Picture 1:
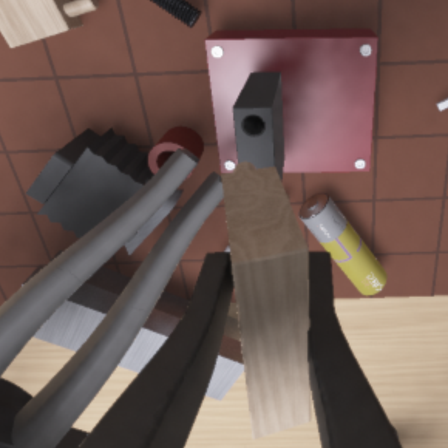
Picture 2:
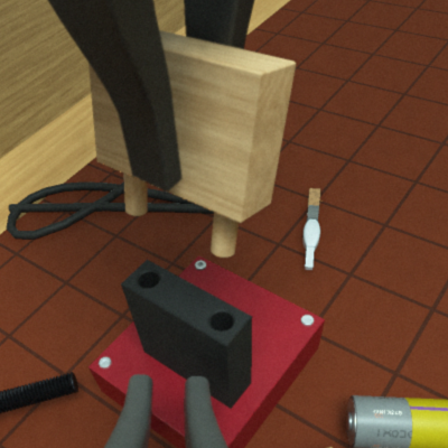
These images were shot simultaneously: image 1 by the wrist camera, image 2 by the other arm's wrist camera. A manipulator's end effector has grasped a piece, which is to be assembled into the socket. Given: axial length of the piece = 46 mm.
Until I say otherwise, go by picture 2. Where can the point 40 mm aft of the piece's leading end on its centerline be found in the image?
[183, 73]
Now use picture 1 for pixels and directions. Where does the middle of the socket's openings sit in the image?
[256, 164]
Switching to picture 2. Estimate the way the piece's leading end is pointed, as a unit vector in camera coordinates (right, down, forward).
[-0.05, 0.73, 0.68]
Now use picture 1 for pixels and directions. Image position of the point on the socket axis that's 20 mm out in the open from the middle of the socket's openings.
[248, 195]
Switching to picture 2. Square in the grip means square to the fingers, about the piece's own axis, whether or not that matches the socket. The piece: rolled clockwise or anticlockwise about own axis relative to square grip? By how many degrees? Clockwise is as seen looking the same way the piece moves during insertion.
0°
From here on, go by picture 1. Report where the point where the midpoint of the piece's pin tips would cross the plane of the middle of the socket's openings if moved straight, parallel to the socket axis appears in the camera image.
[260, 166]
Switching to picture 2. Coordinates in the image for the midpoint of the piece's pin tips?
[177, 231]
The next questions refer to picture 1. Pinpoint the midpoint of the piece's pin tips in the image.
[248, 216]
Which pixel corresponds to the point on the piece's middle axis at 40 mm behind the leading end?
[272, 329]
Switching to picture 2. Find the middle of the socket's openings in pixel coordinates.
[183, 298]
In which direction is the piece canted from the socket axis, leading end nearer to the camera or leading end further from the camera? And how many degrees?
nearer, 12°
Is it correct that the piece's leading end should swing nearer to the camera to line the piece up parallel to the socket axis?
no
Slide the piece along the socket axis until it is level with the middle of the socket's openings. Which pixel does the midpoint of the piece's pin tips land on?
[188, 297]
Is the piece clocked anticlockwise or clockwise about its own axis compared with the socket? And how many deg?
0°
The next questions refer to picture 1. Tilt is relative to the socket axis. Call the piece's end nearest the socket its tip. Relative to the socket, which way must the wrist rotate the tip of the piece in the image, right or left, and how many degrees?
Right, 15 degrees
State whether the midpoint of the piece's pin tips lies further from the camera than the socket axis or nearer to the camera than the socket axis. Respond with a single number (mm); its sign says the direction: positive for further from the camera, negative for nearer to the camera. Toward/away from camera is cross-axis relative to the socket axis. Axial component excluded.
+0.6
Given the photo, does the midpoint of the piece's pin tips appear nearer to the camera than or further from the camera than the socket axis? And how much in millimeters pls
further, 0.6 mm
